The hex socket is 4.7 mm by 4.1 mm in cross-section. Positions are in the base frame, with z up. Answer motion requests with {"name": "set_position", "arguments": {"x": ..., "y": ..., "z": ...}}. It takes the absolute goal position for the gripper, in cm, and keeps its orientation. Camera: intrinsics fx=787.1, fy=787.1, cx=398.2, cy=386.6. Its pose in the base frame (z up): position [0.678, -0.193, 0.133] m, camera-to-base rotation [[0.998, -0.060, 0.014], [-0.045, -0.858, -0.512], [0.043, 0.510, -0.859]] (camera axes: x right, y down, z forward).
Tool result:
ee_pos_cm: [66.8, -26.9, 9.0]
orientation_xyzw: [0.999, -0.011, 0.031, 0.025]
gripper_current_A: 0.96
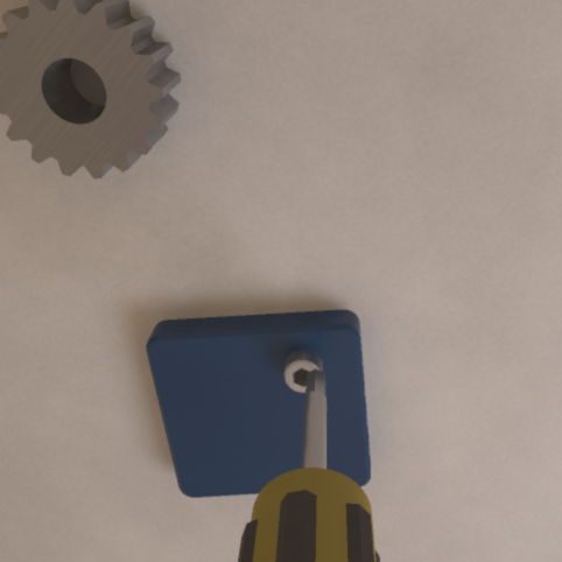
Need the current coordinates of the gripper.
[66.8, -26.9, 9.0]
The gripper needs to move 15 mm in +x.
{"name": "set_position", "arguments": {"x": 68.3, "y": -26.9, "z": 9.0}}
